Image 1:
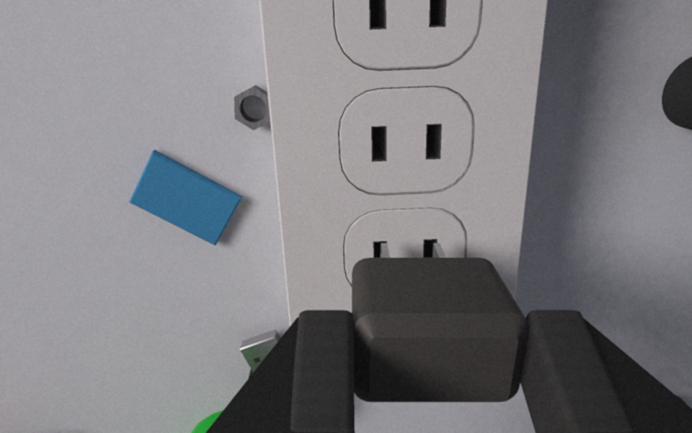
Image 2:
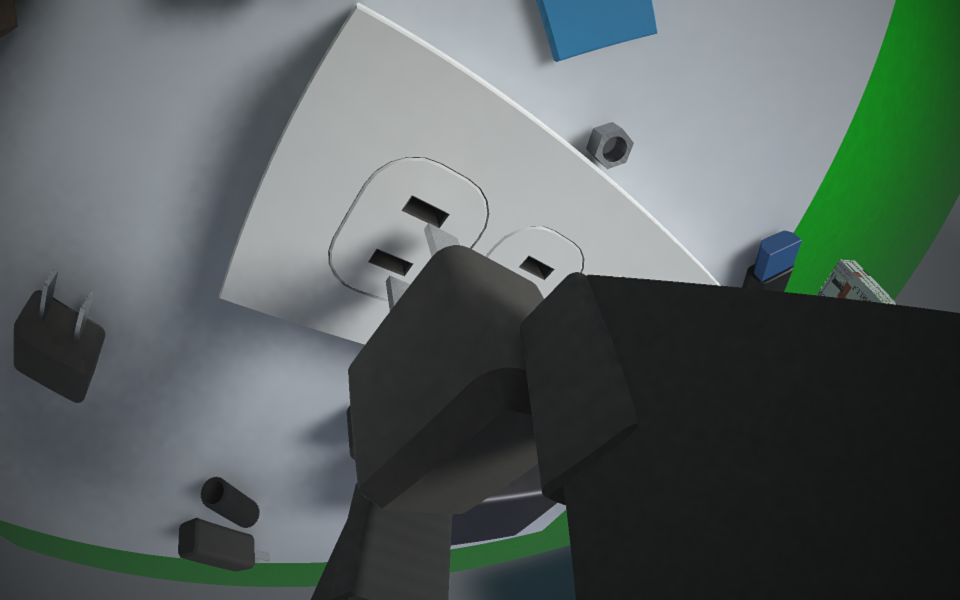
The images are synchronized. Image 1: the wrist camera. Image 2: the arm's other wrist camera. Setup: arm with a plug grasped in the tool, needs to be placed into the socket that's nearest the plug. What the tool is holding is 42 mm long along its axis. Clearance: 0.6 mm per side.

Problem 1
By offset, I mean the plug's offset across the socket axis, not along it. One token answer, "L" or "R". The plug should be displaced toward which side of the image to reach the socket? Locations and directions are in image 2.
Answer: L

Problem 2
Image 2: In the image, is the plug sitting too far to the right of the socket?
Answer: Yes

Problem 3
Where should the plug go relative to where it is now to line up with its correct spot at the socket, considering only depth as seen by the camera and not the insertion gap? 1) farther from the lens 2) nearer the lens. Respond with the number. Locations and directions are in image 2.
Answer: 2

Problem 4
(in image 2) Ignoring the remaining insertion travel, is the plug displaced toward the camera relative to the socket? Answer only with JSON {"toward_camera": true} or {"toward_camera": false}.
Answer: {"toward_camera": false}

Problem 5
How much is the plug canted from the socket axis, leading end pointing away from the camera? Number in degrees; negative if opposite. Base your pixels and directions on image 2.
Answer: +1

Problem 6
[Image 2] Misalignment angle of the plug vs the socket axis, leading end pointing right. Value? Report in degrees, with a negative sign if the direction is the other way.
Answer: 0

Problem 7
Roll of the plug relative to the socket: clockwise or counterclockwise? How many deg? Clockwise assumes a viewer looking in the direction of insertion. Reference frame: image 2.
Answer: 2 deg clockwise

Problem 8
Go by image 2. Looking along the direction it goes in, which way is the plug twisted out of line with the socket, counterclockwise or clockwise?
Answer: It's twisted 2° clockwise out of line.
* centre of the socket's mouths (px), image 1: [405, 255]
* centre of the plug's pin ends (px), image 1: [409, 254]
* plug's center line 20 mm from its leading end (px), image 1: [421, 298]
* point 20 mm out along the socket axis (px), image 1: [417, 296]
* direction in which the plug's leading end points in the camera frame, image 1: [0.00, -0.38, 0.93]
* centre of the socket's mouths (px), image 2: [407, 238]
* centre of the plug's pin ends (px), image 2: [420, 258]
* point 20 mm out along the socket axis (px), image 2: [423, 311]
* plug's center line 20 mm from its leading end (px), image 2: [440, 337]
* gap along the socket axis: 4 mm
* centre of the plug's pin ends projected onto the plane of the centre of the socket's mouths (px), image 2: [416, 244]
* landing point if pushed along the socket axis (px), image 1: [407, 246]
